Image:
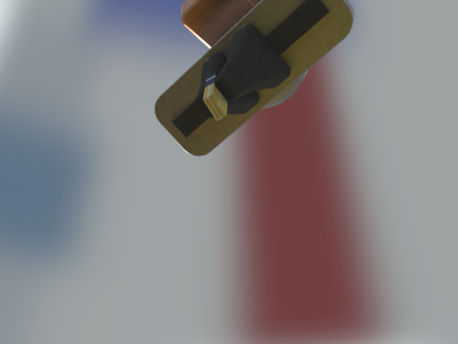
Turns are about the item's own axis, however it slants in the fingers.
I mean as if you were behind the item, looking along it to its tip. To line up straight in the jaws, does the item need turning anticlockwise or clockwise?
Clockwise
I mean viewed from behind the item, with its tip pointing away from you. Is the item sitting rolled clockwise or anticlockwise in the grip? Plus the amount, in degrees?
Anticlockwise, 14 degrees
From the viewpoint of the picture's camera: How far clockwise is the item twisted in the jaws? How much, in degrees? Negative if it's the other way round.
14
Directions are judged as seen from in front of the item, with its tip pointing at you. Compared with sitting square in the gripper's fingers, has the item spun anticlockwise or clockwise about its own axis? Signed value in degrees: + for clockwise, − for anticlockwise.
14
